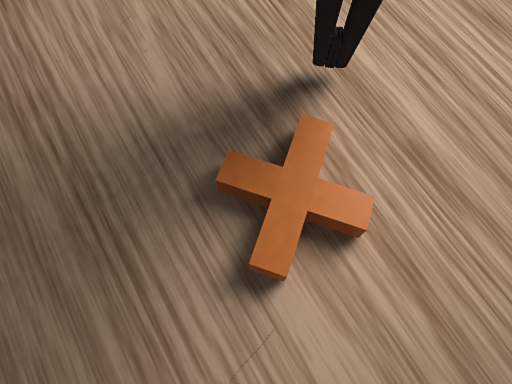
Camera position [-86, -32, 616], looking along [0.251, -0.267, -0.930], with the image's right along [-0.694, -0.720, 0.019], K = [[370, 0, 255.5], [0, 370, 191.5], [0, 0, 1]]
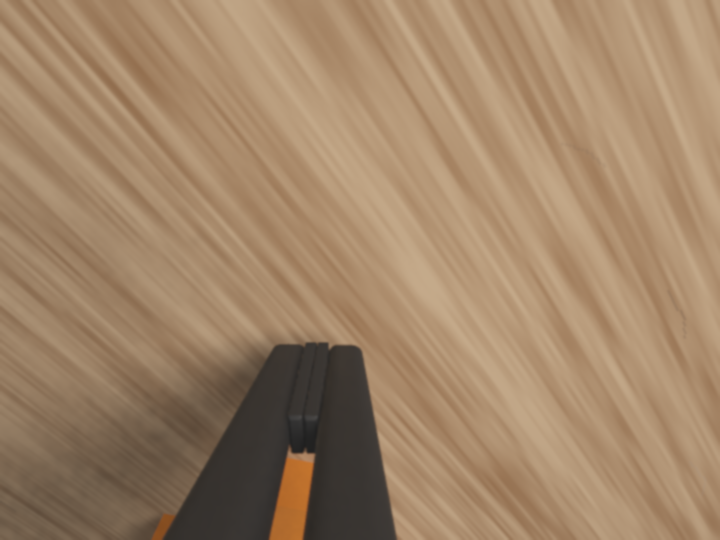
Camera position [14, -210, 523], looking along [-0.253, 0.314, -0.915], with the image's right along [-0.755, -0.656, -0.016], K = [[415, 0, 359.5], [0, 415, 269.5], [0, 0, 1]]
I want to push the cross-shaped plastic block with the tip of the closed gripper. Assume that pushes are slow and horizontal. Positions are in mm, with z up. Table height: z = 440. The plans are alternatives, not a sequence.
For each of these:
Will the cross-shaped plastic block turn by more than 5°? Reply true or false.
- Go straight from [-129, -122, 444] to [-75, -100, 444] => false
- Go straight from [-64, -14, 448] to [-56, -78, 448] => true
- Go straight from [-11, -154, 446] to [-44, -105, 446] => false
